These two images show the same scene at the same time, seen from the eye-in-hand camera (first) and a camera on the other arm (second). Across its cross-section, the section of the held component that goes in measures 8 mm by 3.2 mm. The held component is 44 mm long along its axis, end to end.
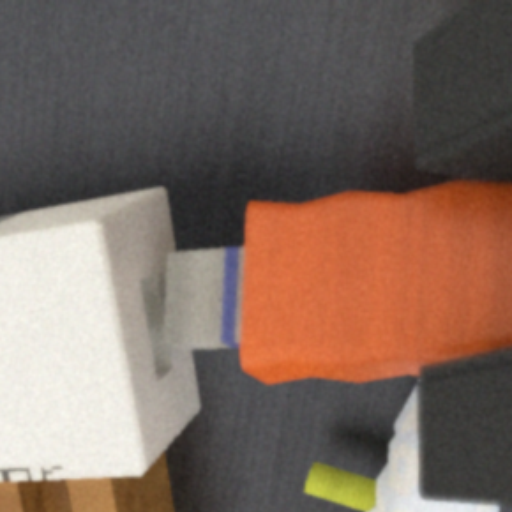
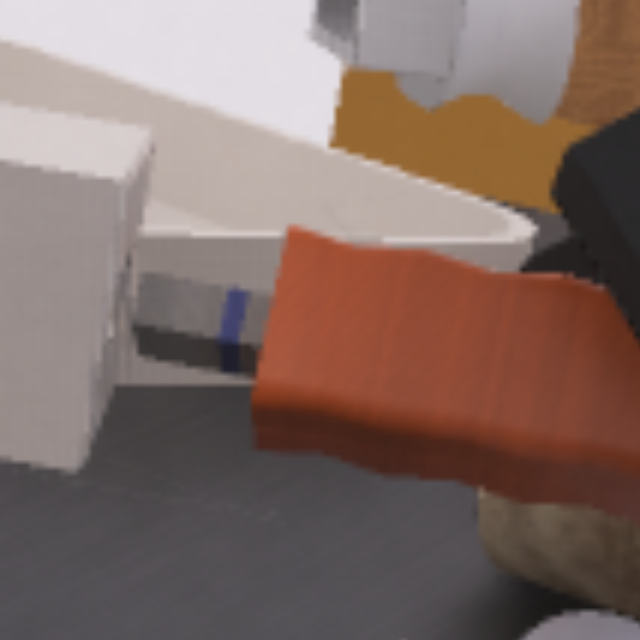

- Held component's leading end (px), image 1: (170, 302)
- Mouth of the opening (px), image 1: (156, 326)
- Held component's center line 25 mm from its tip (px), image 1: (474, 284)
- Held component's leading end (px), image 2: (139, 314)
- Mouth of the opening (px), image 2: (121, 294)
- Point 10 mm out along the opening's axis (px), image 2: (289, 322)
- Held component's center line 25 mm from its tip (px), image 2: (561, 394)
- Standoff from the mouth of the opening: 1.2 mm
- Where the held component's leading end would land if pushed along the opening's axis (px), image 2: (120, 311)
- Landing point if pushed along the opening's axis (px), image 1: (158, 303)
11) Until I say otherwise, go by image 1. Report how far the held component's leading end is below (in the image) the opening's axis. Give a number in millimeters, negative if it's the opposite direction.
-2.0
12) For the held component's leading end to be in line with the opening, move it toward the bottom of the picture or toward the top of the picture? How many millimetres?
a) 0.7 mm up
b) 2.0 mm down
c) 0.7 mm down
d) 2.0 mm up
b
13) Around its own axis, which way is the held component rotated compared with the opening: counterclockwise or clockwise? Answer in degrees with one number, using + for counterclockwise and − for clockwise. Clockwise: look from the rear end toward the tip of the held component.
-26
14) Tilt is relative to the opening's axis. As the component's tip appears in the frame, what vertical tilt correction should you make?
Tip tilted down
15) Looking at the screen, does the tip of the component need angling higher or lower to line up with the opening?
Lower
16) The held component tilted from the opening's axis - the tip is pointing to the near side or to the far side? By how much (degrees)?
Near side, 1 degree
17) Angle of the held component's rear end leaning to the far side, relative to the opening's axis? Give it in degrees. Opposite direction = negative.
1
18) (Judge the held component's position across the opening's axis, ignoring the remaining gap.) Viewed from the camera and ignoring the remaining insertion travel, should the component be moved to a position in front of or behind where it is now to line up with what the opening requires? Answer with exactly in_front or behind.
in_front
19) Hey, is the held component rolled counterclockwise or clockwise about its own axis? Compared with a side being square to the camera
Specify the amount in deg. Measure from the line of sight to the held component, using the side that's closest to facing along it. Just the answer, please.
Clockwise, 13 degrees
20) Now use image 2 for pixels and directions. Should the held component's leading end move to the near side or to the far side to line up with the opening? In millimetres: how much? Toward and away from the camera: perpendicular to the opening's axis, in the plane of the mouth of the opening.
Near side, 2.0 mm
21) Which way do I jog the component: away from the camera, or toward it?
toward
